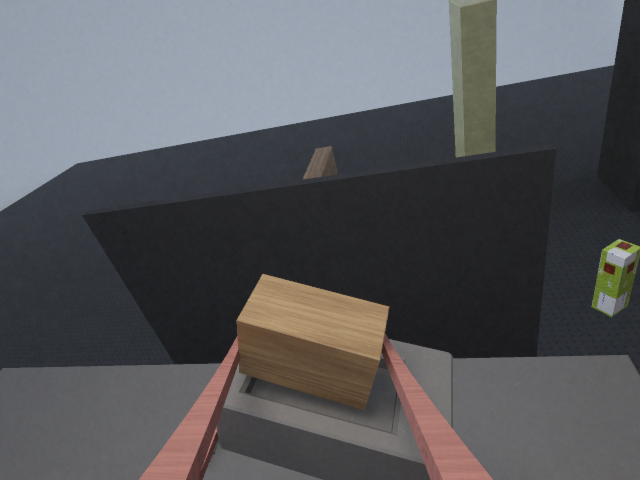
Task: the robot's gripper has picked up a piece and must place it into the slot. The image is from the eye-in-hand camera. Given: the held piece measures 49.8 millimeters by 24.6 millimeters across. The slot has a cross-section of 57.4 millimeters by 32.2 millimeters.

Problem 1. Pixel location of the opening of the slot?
[326, 374]

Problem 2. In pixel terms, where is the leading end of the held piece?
[309, 365]

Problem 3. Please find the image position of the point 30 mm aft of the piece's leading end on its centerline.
[315, 315]

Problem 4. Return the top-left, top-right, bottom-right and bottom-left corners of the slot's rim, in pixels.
[273, 330], [401, 360], [392, 429], [244, 389]

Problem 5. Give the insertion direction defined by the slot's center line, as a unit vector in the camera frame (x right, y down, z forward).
[-0.03, 0.82, 0.57]

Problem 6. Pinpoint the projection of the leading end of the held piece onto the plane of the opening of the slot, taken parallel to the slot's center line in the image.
[308, 369]

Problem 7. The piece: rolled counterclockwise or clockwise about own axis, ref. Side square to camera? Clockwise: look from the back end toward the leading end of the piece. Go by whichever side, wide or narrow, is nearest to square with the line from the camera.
clockwise

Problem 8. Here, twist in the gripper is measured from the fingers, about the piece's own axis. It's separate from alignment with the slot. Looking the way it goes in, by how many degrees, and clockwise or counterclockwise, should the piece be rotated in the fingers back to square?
It should be rotated 16° counterclockwise back to square.

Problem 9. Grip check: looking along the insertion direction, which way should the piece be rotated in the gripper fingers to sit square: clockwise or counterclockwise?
Counterclockwise

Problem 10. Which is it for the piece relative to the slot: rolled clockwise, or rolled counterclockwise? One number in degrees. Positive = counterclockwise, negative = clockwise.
1

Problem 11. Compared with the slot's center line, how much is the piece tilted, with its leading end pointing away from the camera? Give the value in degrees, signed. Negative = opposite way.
4

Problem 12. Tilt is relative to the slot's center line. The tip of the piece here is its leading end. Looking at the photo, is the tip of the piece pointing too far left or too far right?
It's pointing too far left.

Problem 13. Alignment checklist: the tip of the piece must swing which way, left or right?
right

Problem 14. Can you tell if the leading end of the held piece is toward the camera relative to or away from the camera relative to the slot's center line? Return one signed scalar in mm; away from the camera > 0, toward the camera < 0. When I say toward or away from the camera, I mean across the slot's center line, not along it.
2

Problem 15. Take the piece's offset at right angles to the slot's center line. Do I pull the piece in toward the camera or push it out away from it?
Pull it in toward the camera, 2 mm.
